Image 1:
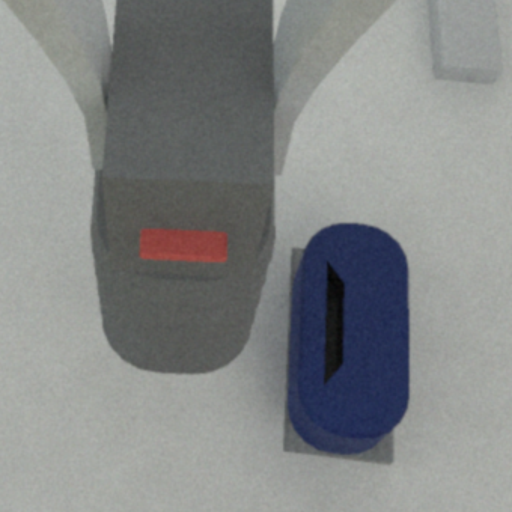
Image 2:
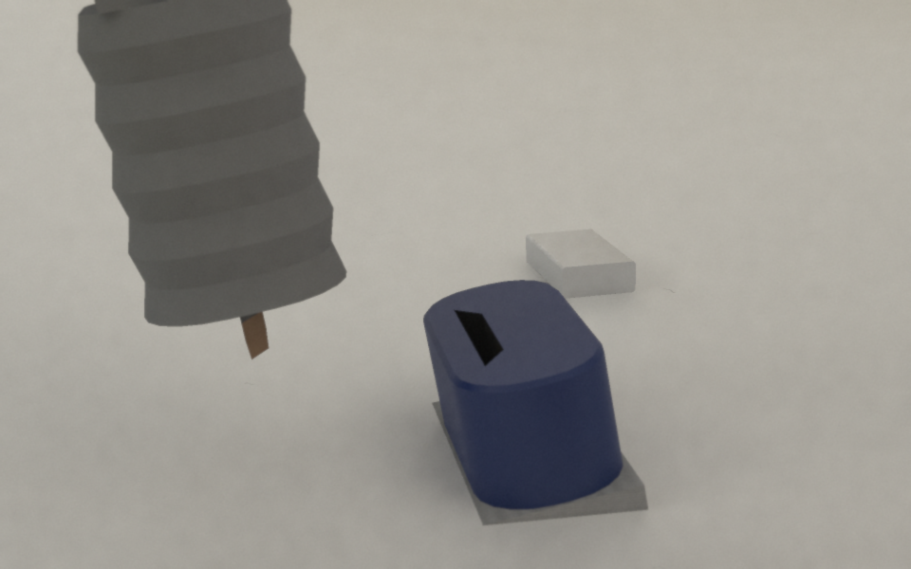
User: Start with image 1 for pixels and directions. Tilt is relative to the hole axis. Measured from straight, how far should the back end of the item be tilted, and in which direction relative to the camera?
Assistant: 2.3°, toward the camera

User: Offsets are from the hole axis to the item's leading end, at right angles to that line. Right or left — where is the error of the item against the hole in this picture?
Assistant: Left

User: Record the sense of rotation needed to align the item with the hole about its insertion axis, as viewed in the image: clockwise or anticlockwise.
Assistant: clockwise

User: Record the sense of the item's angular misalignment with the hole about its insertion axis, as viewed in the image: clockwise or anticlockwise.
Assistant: anticlockwise

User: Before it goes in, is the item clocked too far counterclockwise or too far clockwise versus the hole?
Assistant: counterclockwise
